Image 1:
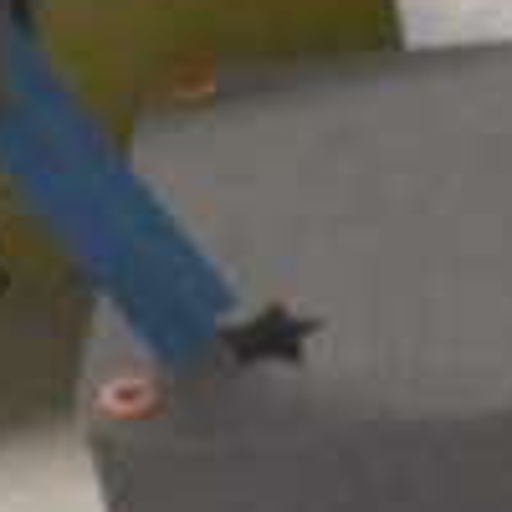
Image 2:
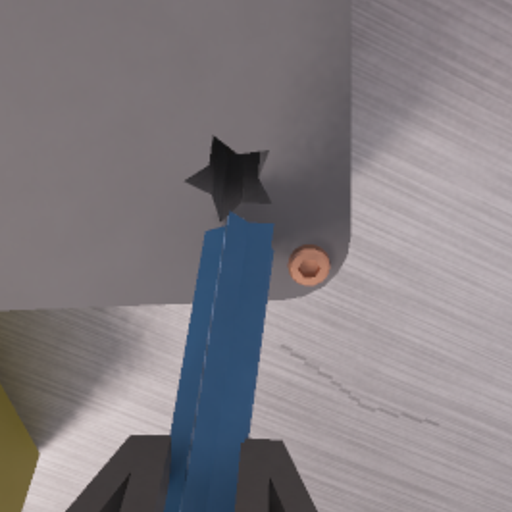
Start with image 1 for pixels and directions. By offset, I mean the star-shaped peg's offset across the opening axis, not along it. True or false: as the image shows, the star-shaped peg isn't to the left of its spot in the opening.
False
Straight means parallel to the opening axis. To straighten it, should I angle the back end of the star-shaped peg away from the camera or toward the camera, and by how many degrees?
Toward the camera, 14 degrees
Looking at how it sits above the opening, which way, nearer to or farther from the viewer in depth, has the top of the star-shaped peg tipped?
Away from the viewer
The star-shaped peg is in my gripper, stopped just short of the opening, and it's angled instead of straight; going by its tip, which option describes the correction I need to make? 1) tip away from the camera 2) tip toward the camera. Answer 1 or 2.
1
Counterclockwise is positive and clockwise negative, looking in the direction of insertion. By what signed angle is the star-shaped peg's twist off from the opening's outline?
-4°
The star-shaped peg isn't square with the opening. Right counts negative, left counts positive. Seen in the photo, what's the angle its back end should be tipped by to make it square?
-24°
